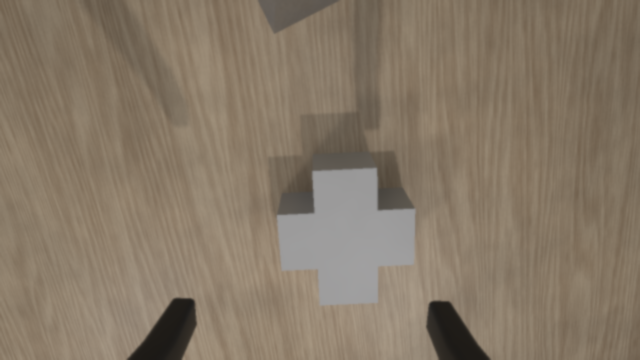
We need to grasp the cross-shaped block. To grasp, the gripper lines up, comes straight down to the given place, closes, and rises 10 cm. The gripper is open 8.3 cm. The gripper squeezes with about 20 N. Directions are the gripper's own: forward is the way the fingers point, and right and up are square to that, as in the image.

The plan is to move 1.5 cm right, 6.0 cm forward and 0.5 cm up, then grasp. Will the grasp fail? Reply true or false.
false

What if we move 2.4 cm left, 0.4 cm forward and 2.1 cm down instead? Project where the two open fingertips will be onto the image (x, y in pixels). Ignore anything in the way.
(139, 353) and (357, 355)

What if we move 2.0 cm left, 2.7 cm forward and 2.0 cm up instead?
(160, 229) and (366, 232)

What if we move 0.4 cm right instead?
(206, 313) and (436, 315)
